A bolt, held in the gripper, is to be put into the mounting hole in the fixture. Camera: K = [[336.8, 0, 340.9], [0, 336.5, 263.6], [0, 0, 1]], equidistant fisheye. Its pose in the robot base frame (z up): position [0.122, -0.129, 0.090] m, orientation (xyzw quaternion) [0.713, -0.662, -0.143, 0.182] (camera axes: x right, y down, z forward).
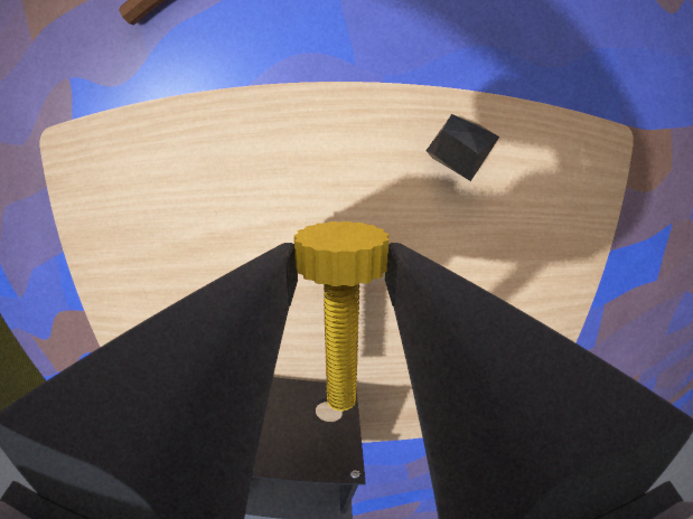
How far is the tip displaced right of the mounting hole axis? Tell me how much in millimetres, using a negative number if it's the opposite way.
5.8
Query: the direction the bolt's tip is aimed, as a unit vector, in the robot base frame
[-1.00, -0.08, 0.05]
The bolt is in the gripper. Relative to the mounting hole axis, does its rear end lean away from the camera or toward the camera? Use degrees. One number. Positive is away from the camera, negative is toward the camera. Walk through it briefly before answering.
If it were straight, the bolt would be seen about 41° from end-on
It's seen about 43° from end-on
Its rear end leans 43 - 41 = 2° away from the camera, so its tip points toward the camera
So: 2
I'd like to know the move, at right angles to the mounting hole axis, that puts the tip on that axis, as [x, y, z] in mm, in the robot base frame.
[0.2, 3.5, -13.2]
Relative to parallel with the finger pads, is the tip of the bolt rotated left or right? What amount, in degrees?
0°
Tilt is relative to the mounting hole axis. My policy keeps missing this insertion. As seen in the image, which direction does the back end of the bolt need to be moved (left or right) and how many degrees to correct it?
Right, 9 degrees
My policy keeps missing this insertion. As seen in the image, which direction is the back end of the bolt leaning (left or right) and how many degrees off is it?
Left, 9 degrees
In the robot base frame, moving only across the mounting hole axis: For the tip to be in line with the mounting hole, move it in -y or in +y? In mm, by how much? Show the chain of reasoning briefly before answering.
Move right ≈ -5.8 mm, along [-0.06, -0.98, 0.18]
Move away from the camera ≈ 12.3 mm, along [-0.01, -0.18, -0.98]
y: -5.8 × -0.98 + 12.3 × -0.18 = 3.5 mm
So: +y, 3.5 mm
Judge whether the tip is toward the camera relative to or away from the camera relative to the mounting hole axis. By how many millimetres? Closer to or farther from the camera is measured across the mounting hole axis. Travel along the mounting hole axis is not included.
Toward, 12.3 mm
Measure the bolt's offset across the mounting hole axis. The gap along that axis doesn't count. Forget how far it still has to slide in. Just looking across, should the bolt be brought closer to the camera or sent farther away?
farther away
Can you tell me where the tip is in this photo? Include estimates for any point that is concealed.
[341, 401]
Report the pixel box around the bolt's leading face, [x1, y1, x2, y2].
[328, 392, 354, 410]
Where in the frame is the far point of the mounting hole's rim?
[331, 400]
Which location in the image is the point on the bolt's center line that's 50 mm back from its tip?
[341, 326]
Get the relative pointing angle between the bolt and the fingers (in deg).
87°
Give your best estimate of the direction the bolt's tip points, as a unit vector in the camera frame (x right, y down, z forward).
[0.00, 0.92, 0.40]
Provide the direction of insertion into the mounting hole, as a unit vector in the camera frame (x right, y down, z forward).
[-0.15, 0.89, 0.44]
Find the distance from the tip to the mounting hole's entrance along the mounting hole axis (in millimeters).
25.3 mm
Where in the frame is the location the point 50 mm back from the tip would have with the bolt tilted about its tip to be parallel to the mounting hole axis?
[357, 330]
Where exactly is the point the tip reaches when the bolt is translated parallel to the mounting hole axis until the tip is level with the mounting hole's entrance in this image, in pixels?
[335, 427]
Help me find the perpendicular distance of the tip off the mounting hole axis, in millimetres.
13.6 mm
